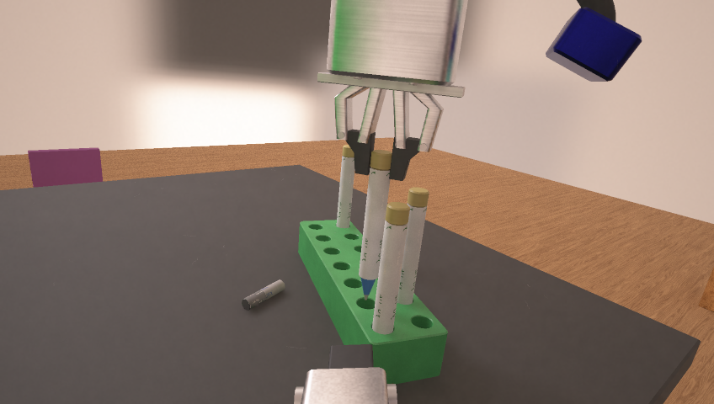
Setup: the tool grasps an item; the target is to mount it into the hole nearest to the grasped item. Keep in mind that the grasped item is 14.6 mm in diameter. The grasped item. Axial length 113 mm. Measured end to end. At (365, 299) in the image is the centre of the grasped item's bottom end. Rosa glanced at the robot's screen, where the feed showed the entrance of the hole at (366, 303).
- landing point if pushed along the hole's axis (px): (365, 304)
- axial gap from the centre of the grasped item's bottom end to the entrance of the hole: 4.1 mm
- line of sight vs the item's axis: 59°
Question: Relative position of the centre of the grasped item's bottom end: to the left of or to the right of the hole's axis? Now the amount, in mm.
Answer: left, 1.0 mm
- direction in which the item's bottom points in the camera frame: [-0.09, 0.95, 0.31]
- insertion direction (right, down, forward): [-0.09, 0.95, 0.31]
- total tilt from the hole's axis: 0°
